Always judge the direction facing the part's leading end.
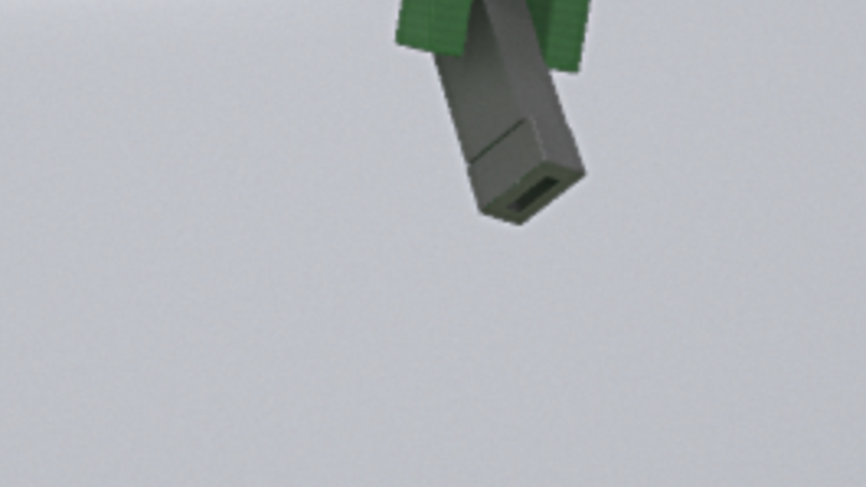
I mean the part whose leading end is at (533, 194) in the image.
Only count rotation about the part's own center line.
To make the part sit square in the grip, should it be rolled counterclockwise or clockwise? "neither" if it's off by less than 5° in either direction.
Counterclockwise
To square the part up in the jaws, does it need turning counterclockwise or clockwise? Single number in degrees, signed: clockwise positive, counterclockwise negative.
-19
